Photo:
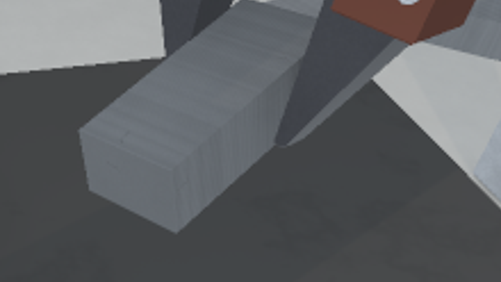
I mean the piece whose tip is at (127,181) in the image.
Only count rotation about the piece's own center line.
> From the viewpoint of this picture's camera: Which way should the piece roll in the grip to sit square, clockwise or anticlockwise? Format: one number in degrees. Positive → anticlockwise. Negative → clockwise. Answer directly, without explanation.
-9
